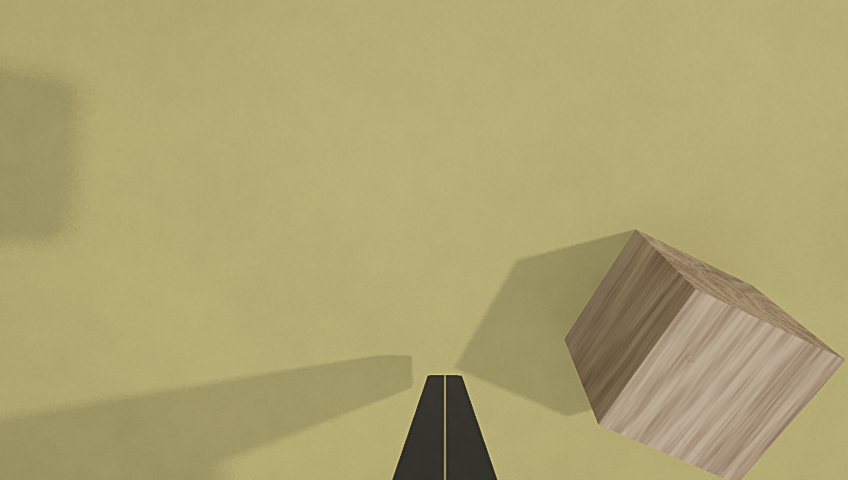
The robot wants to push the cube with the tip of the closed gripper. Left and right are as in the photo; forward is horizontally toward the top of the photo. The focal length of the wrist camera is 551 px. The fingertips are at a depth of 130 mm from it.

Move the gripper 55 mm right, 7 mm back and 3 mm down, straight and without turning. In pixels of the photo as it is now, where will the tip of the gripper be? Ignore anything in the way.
(671, 411)

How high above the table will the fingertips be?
10 mm

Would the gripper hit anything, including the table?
Yes
